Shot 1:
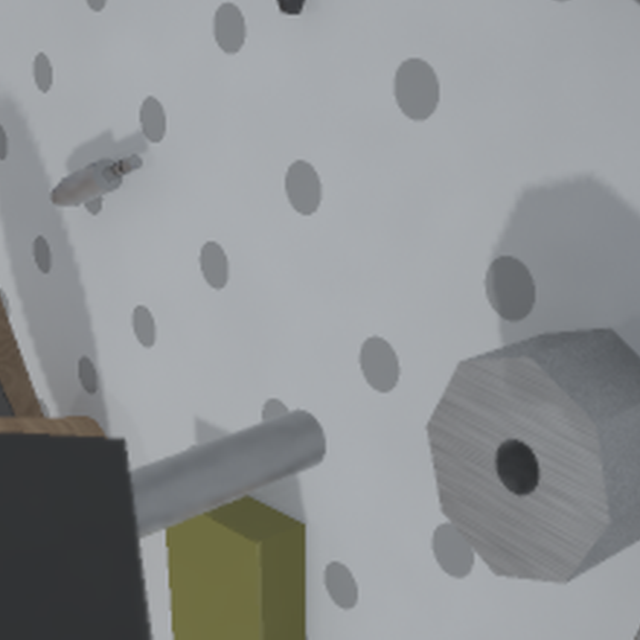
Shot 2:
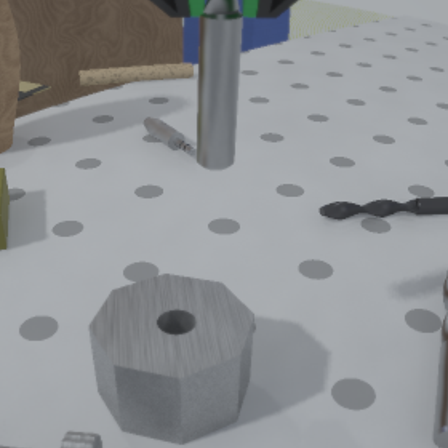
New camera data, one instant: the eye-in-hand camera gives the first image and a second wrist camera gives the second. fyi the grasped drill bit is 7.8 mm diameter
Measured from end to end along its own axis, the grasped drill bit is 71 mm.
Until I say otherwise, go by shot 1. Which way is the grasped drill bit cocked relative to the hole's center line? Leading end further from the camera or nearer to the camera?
further
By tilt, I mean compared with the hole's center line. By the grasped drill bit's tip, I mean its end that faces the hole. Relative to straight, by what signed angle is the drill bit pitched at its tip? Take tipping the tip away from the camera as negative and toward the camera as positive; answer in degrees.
-4°
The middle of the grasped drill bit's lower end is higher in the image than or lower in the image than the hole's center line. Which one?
higher
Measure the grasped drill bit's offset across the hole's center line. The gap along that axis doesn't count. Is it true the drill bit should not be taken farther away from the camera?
Yes
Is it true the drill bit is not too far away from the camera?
No
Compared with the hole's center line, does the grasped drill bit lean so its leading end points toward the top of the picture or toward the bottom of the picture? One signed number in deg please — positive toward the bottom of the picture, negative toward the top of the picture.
-3
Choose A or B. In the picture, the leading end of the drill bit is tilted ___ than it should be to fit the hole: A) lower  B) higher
B
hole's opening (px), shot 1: (517, 467)
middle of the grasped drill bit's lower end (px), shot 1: (308, 436)
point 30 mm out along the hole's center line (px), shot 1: (367, 531)
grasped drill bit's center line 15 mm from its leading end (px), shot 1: (222, 470)
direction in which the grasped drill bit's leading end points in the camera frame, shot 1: [0.82, -0.26, 0.51]
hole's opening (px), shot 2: (176, 322)
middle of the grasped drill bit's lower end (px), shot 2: (215, 163)
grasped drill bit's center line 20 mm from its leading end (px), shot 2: (218, 70)
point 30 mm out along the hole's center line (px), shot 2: (173, 196)
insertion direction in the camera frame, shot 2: [0.00, 0.84, 0.54]
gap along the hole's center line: 31.5 mm
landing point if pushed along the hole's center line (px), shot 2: (213, 288)
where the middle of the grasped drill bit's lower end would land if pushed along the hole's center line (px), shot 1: (469, 381)
